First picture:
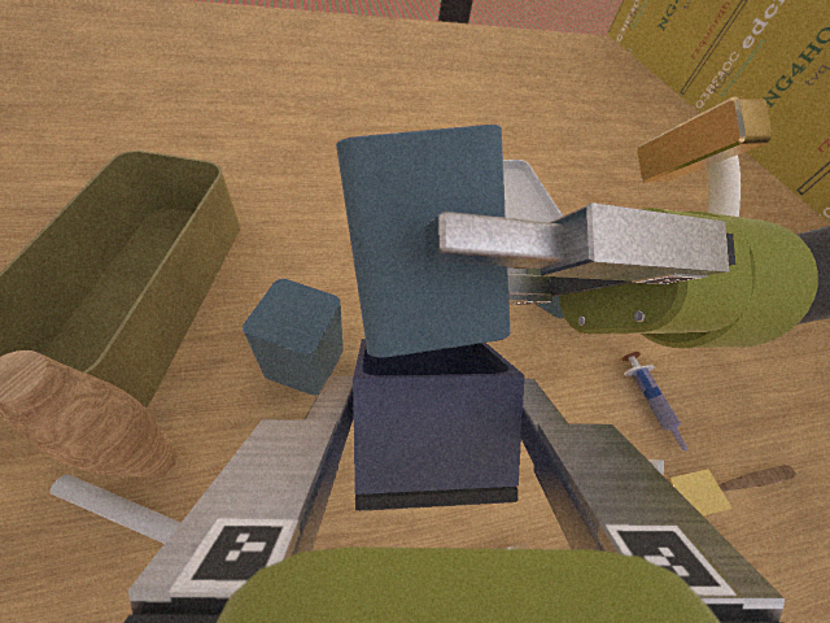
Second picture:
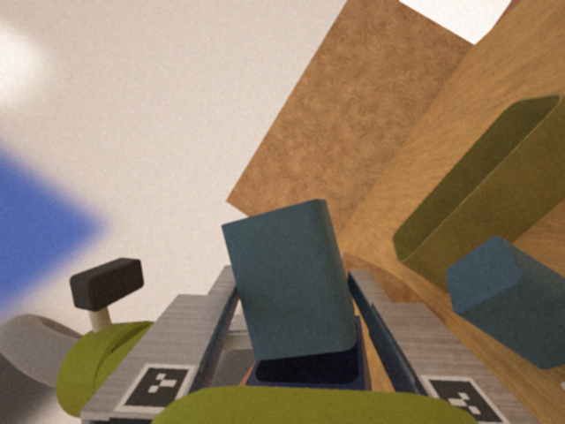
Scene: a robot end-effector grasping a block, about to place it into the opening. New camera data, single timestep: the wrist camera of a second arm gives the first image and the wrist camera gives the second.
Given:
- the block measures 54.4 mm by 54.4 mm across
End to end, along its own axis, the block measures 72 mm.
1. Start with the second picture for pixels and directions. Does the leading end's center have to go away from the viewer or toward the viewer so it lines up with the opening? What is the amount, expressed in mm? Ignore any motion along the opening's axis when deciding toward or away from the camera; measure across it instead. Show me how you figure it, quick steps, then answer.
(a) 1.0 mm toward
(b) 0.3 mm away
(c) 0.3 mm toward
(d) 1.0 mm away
The second picture: leading end at [309, 329], opening at [310, 345]
The first picture: leading end at [430, 327], opening at [429, 354]
Let g be the gap along the axis, d the offset away from the second picture's camera, and s the offset to the right in the second picture
s ≈ 1.4 mm
In the second picture it looks 8.4 mm out along the axis: 0.82 g + 0.58 d = 8.4
In the first picture it looks 0.4 mm across the axis (right is positive): -0.92 d - 0.4 s = 0.4
Solving: g = 11.0 mm, d = -1.0 mm
=> d
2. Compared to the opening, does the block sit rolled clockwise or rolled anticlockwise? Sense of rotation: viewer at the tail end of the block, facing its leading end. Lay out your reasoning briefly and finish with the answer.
Across its leading end, its midline runs from [267, 335] to [354, 322]
Matched to the opening, that would run from [268, 334] to [354, 323]
So it's rolled about 2° anticlockwise
=> Anticlockwise
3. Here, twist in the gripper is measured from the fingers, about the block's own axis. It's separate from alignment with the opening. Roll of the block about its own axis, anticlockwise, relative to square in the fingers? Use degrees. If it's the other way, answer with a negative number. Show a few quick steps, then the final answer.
Across its leading end, its midline runs from [267, 335] to [354, 322]
Square in the fingers, that would run from [265, 340] to [353, 317]
So it's rolled about 14° clockwise
=> -14
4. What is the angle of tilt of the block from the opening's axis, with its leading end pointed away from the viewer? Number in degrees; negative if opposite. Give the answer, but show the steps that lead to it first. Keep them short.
If it were straight, the block would be seen about 58° from end-on
It's seen about 66° from end-on
Its tail end leans 66 - 58 = 8° away from the viewer, so its leading end points toward the viewer
=> -8
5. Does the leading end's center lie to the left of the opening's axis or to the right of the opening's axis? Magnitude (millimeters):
1.4 mm right
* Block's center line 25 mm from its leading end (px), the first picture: [424, 269]
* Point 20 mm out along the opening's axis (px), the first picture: [430, 307]
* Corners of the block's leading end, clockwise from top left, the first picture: [368, 319], [473, 305], [514, 338], [369, 360]
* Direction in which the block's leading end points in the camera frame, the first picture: [0.11, 0.96, 0.26]
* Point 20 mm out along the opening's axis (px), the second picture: [303, 314]
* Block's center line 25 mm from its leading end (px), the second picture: [298, 287]
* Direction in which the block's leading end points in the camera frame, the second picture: [0.25, 0.97, -0.03]
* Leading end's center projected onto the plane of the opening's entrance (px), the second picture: [312, 346]
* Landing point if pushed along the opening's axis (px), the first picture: [430, 352]
